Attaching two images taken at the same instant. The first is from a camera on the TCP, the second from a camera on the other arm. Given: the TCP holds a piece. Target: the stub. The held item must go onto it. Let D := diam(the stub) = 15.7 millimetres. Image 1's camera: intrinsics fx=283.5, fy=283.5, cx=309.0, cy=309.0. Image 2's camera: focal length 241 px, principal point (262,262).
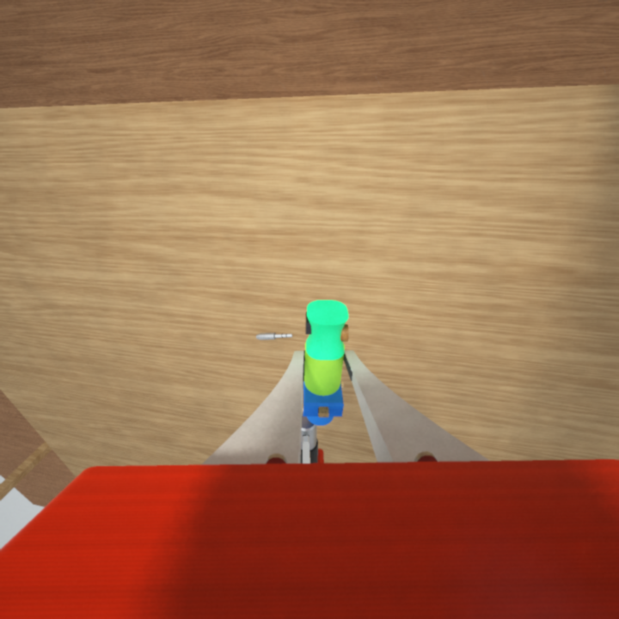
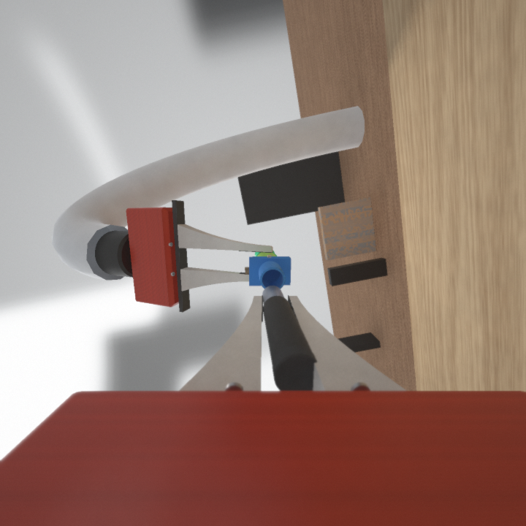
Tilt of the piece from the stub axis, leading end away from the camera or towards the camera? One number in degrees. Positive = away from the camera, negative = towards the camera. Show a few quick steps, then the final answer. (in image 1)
Leading end at (320,413)
50 mm back along its center line: (323,364)
If it were straight, that would be at (321,364)
The difference has a component of 0.1 px away from the camera
At about 1.15 px/mm, that's 0.1 / 1.15 = 0.1 mm
Its back end leans asin(0.1 / 50) = 0° that way
=> 0
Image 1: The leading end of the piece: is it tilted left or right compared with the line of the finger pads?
Left
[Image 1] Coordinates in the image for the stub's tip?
(306,420)
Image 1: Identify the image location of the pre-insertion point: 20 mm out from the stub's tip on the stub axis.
(305,403)
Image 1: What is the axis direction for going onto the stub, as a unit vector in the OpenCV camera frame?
[0.01, 0.82, 0.57]
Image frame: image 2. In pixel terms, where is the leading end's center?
(272,279)
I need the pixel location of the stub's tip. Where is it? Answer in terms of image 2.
(272,294)
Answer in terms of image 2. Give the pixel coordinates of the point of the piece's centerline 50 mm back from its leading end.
(267,265)
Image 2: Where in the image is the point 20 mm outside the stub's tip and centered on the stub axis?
(269,287)
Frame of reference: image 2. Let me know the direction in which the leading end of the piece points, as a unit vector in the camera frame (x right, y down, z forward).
[0.06, 0.22, -0.97]
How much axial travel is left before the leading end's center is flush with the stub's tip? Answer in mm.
7.1 mm
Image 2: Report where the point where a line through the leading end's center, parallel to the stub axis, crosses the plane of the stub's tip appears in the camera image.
(273,282)
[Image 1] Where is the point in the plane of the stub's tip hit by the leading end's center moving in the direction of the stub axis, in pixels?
(319,419)
